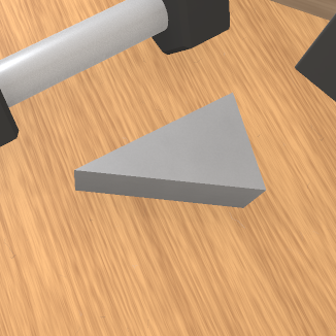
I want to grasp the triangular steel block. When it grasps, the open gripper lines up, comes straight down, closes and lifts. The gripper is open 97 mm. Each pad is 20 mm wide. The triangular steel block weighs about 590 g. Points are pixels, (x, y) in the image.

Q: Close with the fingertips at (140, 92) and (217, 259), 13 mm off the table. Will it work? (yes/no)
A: yes
